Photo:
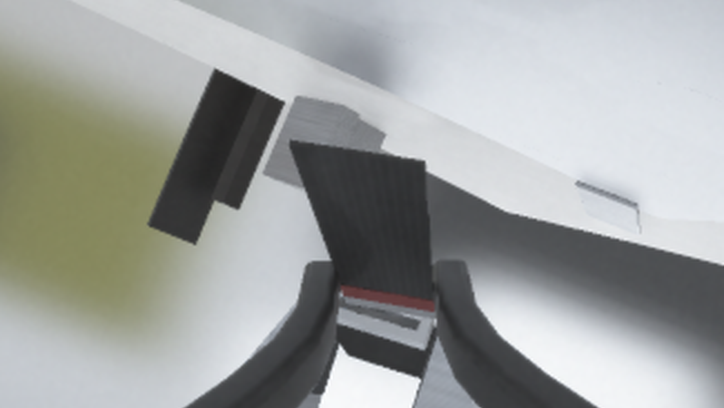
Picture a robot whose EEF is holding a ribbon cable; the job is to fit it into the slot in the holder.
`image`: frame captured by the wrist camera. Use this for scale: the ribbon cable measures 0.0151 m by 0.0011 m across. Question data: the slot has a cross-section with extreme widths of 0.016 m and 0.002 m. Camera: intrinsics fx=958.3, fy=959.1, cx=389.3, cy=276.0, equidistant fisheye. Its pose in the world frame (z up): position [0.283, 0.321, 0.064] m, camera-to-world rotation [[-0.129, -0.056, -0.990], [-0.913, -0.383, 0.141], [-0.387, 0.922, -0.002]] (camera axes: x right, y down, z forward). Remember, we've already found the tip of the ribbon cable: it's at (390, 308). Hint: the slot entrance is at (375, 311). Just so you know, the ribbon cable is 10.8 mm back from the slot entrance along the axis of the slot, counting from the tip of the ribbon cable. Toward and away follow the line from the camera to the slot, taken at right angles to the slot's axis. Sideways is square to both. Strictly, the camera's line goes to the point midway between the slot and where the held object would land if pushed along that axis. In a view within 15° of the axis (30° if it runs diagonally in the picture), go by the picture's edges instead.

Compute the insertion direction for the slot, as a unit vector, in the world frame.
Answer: [-0.97, -0.07, 0.23]
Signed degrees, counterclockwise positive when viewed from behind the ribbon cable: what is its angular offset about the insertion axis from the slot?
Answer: +7
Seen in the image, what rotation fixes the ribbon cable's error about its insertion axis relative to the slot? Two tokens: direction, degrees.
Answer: clockwise 7
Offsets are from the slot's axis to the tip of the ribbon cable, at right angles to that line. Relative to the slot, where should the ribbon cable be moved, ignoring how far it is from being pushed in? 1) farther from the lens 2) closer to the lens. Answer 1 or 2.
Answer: 1
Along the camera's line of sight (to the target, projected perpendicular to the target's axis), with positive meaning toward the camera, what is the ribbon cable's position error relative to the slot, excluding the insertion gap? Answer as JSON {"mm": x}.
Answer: {"mm": 3.5}
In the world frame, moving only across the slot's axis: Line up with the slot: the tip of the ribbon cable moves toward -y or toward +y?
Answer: +y
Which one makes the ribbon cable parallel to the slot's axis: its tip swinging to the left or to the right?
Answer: right
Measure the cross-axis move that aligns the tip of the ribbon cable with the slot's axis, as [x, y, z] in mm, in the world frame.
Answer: [-0.4, 4.4, -0.5]
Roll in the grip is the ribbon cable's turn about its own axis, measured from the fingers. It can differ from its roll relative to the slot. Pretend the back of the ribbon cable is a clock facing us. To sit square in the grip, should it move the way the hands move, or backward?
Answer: It should move backward, 12°.
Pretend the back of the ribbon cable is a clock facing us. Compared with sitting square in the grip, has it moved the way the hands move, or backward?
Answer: It has moved the way the hands move, 12°.
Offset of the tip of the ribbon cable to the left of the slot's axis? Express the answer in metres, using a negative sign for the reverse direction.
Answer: -0.0027
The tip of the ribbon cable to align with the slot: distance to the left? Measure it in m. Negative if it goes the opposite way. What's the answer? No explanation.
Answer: 0.0027
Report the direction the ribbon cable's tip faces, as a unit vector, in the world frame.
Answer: [-0.96, -0.04, 0.26]
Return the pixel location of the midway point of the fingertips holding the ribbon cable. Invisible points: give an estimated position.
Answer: (386, 277)
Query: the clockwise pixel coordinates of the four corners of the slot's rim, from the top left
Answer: (335, 293), (420, 319), (416, 330), (331, 304)
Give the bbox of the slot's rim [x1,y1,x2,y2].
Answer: [331, 293, 420, 330]
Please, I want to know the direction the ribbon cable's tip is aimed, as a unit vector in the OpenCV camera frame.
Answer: [0.06, 0.31, 0.95]
